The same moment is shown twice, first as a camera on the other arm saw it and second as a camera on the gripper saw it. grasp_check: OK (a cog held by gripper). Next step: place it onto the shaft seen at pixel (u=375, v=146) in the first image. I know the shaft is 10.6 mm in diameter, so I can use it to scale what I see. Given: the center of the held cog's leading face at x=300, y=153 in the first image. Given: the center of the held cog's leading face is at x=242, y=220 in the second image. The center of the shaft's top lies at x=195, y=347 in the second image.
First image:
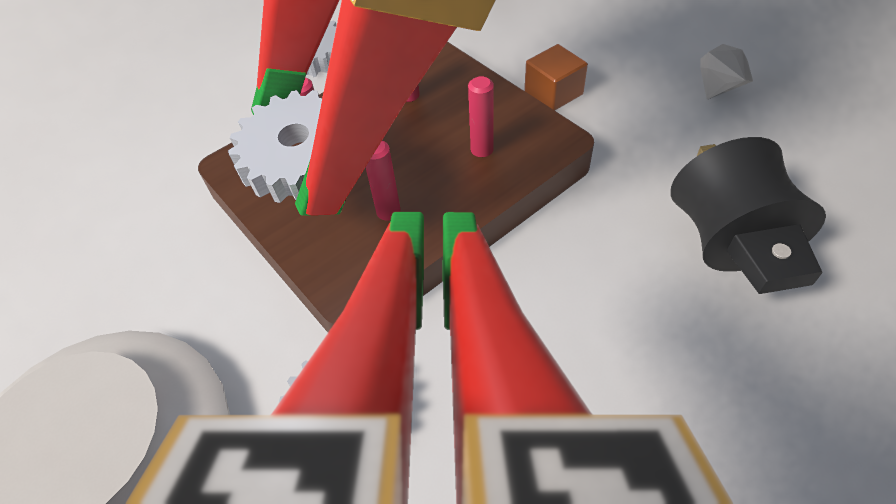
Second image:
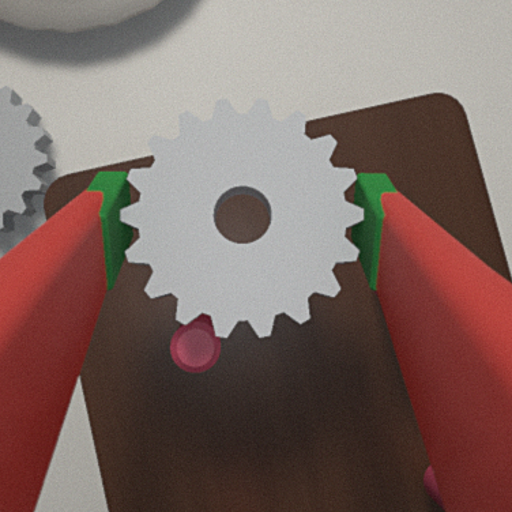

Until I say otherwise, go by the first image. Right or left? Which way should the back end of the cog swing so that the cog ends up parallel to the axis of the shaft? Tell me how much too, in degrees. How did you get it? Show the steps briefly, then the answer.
Leading end at x=300, y=153
10 mm back along its center line: x=293, y=134
If it were straight, that would be at x=293, y=133
The difference has a component of 0.6 px left
At about 2.78 px/mm, that's 0.6 / 2.78 = 0.2 mm
Its back end leans asin(0.2 / 10) = 1° that way, so its leading end points right
Final answer: 1° right
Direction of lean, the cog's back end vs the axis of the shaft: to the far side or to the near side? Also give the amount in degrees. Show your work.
Leading end at x=300, y=153
10 mm back along its center line: x=293, y=134
If it were straight, that would be at x=293, y=133
The difference has a component of 1.0 px to the near side
At about 1.8 px/mm, that's 1.0 / 1.8 = 0.6 mm
Its back end leans asin(0.6 / 10) = 3° that way, so its leading end points to the far side
Final answer: 3° to the near side
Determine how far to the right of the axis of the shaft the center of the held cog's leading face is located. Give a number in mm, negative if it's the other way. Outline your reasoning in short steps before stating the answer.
Leading end at x=300, y=153, shaft at x=375, y=146
Gap along the axis ≈ 1.5 mm
Pushed straight on, it lands at x=301, y=156
Its miss has a component of 73.4 px left
Scale that way ≈ 2.64 px/mm
Offset = 73.4 / 2.64 = 27.8 mm
Final answer: -27.8
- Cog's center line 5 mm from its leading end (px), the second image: x=242, y=217
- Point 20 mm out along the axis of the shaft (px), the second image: x=192, y=360
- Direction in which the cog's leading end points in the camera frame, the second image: [-0.02, 0.14, 0.99]
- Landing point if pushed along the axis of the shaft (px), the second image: x=242, y=221
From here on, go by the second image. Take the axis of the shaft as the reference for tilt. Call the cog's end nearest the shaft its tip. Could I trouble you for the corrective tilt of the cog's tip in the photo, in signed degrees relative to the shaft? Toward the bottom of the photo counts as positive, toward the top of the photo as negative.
-2°
